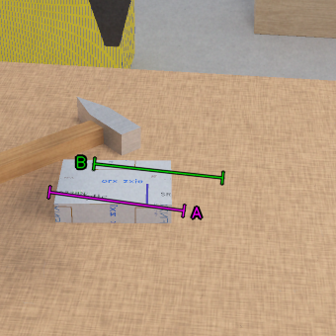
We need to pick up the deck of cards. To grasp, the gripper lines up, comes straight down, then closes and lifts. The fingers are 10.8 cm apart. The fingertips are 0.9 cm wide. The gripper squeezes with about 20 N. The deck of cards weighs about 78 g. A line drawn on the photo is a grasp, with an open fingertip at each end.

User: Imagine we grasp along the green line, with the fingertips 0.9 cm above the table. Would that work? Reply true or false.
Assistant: false
